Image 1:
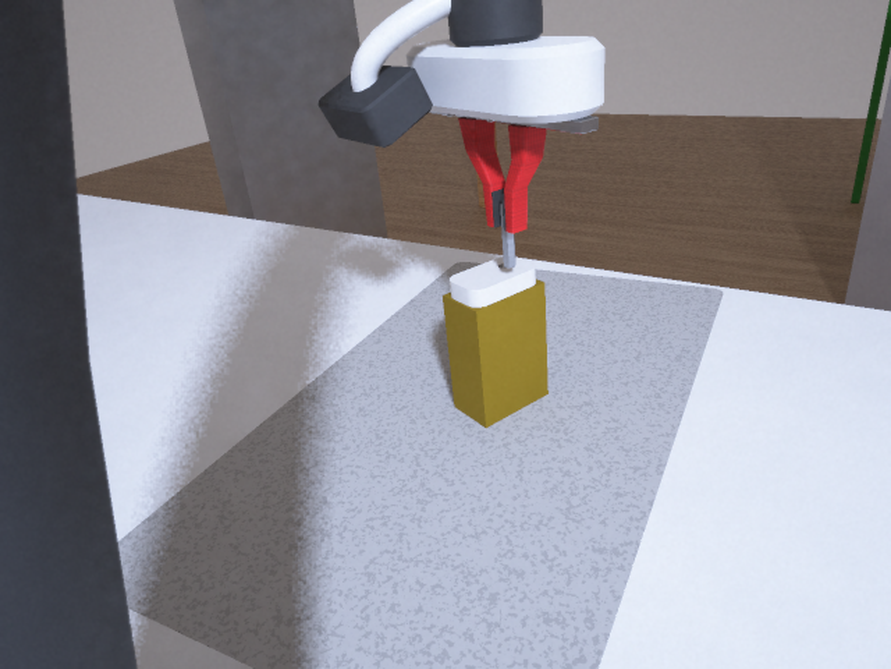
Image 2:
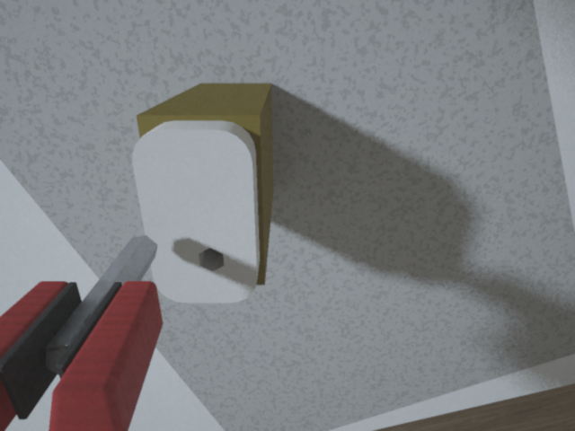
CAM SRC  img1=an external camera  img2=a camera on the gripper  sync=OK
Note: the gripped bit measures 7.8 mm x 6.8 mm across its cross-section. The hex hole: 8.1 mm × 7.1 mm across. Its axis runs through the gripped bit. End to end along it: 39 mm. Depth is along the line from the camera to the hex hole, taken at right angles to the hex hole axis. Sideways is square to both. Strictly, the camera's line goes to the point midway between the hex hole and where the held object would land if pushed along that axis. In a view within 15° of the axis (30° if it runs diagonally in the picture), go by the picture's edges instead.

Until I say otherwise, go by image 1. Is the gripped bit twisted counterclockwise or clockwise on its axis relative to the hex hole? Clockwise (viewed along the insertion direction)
clockwise
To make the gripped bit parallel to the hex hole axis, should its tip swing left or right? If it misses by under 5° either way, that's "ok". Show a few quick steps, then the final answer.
Tip at (509, 266)
10 mm back along its center line: (509, 250)
If it were straight, that would be at (509, 250)
The difference has a component of 0.0 px left
At about 1.69 px/mm, that's 0.0 / 1.69 = 0.0 mm
Its back end leans asin(0.0 / 10) = 0° that way
Answer: ok
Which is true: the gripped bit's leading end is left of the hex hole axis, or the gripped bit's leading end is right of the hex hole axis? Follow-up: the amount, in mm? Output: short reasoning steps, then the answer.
Tip at (509, 266), hex hole at (503, 265)
Gap along the axis ≈ 6.7 mm
Pushed straight in, it lands at (510, 276)
Its miss has a component of 6.2 px right
Scale that way ≈ 1.63 px/mm
Offset = 6.2 / 1.63 = 3.8 mm
Answer: 3.8 mm right
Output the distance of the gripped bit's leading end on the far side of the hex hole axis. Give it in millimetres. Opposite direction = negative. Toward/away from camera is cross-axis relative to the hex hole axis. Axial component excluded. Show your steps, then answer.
Image 1: tip at (509, 266), hex hole at (503, 265)
Image 2: tip at (144, 246), hex hole at (211, 259)
Let g be the gap along the axis, d the offset away from image 1's camera, and s the offset to the right in image 1
s ≈ 3.8 mm
In image 1 it looks -0.3 mm out along the axis: 0.92 g + 0.38 d = -0.3
In image 2 it looks -17.6 mm across the axis (right is positive): 0.94 d - 0.33 s = -17.6
Solving: g = 6.9 mm, d = -17.4 mm
Answer: -17.4
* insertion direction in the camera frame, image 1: [0.09, 0.88, 0.46]
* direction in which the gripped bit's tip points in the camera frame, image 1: [0.09, 0.88, 0.46]
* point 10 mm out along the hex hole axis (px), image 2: (204, 279)
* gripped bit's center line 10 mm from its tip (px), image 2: (130, 267)
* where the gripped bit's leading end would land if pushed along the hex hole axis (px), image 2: (152, 234)
